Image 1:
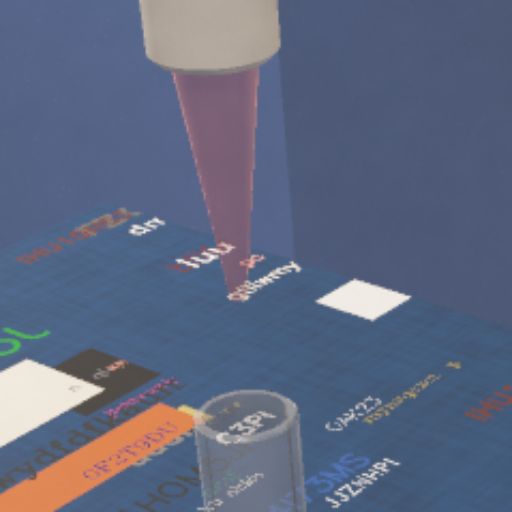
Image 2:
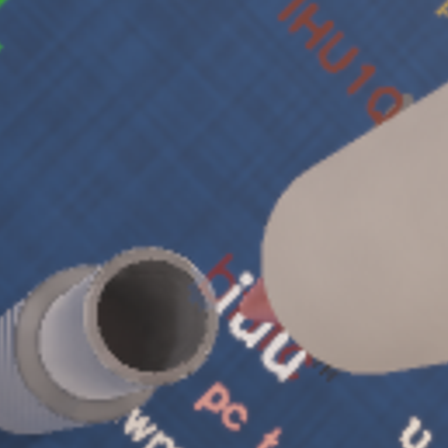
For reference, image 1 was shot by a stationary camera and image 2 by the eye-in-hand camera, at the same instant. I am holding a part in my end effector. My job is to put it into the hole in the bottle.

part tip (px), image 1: (238, 298)
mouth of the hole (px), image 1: (245, 413)
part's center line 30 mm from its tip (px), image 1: (215, 70)
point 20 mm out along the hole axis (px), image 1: (231, 273)
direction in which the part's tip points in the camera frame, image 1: [0.03, 0.81, 0.58]
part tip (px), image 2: (250, 308)
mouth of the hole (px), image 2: (152, 315)
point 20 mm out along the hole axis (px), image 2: (199, 294)
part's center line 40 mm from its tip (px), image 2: (403, 250)
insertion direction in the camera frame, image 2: [-0.26, 0.02, 0.97]
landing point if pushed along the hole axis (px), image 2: (214, 321)
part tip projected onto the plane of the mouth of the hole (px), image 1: (247, 390)

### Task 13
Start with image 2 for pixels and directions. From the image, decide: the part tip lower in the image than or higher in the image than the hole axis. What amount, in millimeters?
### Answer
0 mm

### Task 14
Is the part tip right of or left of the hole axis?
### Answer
right

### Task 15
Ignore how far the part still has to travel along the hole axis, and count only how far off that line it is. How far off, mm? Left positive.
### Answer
-6 mm
